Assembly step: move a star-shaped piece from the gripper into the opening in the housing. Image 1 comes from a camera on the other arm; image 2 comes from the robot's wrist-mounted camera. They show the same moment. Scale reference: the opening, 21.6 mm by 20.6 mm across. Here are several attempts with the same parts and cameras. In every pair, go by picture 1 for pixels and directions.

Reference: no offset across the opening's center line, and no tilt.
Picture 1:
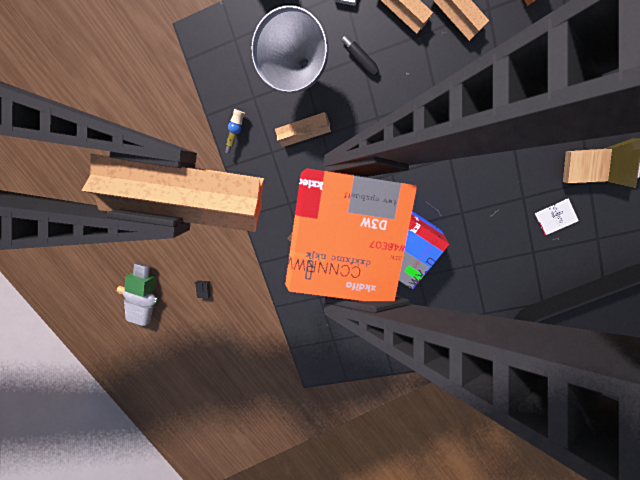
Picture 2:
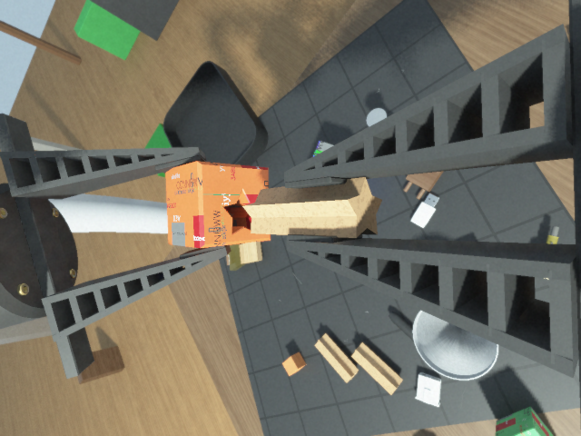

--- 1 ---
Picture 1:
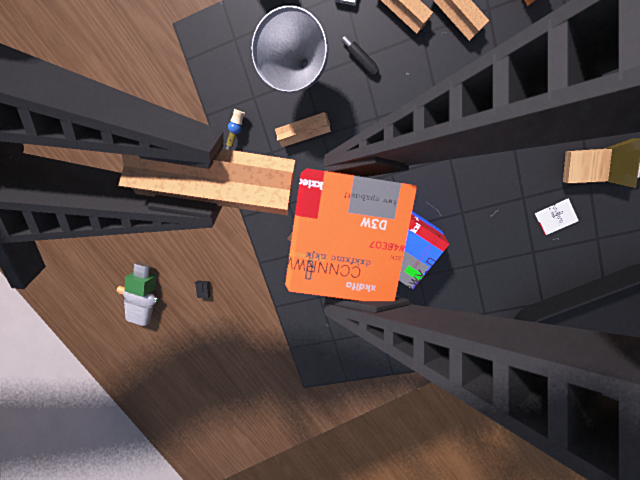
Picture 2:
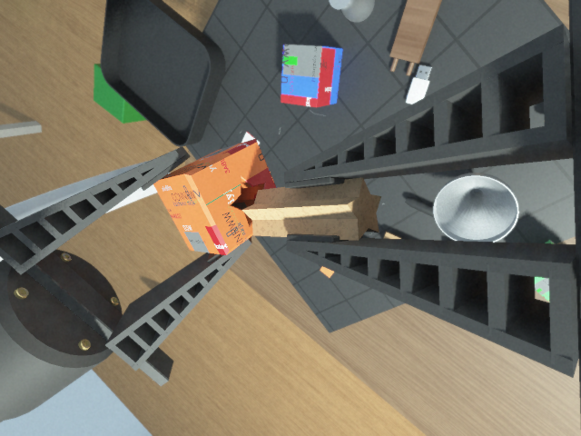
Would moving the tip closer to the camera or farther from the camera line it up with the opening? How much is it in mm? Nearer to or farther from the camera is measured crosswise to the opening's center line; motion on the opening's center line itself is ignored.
0.9 mm farther
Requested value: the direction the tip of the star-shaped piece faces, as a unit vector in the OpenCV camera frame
[0.99, 0.14, 0.08]

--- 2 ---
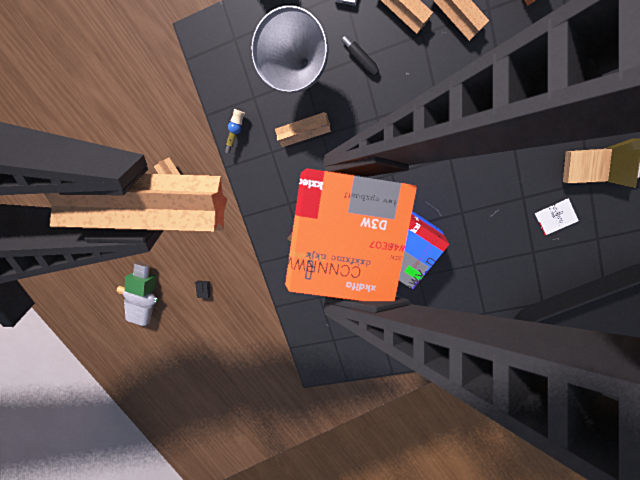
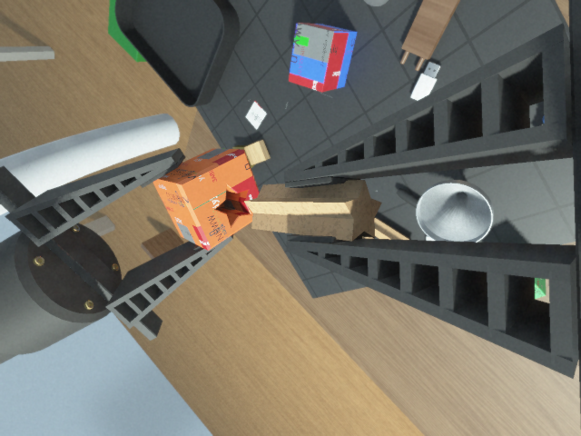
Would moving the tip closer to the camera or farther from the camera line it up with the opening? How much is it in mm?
0.6 mm farther
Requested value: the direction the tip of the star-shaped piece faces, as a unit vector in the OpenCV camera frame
[1.00, 0.03, 0.01]

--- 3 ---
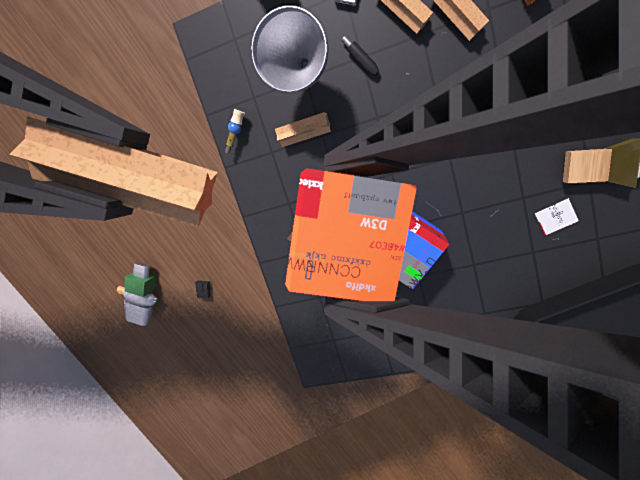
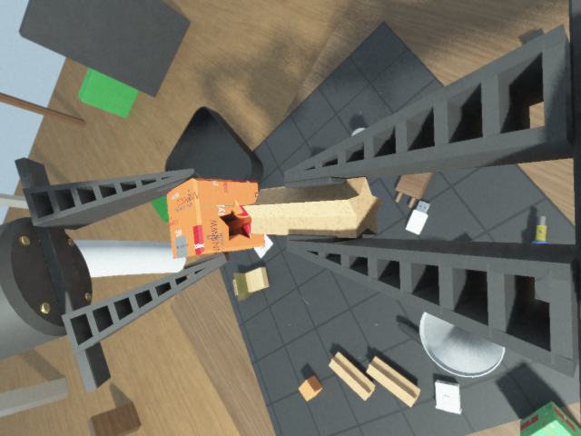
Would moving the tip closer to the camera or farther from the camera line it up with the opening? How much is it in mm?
7.3 mm farther
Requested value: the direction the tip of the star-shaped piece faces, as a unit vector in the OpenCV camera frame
[0.95, 0.29, 0.09]

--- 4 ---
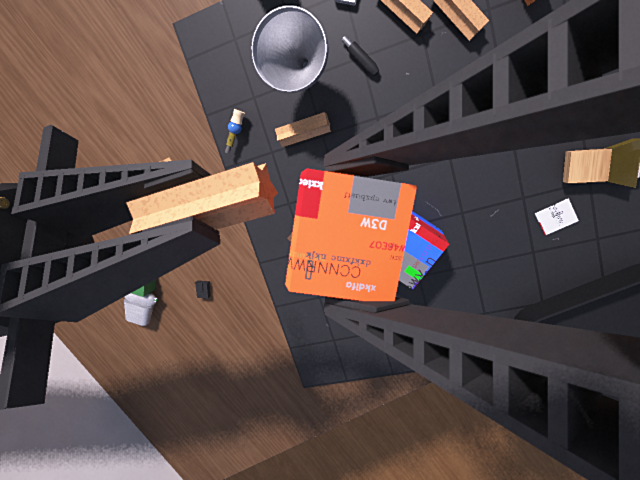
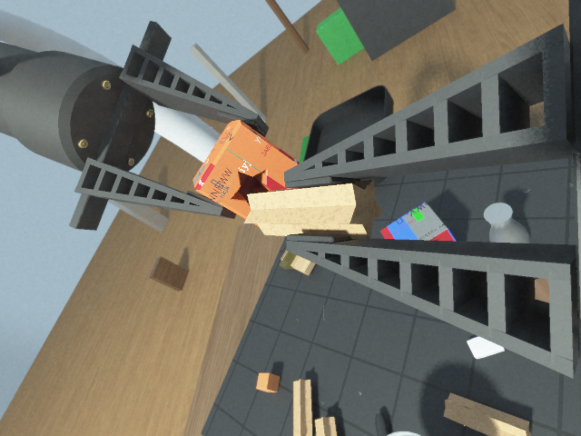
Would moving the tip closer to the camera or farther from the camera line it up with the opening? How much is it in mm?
4.5 mm closer
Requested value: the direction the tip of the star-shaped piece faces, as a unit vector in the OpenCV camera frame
[0.94, -0.23, -0.24]

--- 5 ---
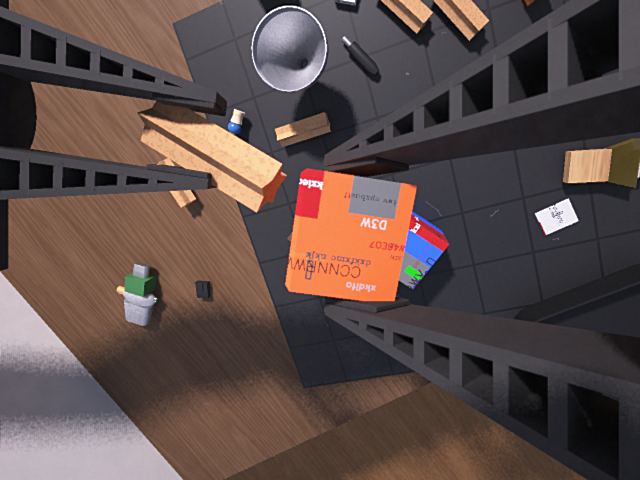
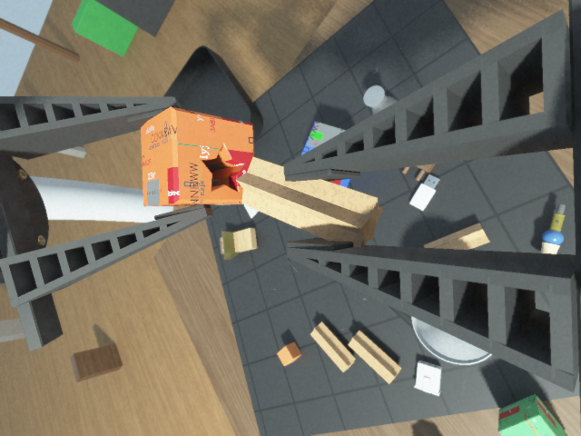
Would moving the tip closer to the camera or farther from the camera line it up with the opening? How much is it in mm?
6.6 mm closer
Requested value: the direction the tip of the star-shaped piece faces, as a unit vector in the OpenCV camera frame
[0.85, 0.52, -0.11]
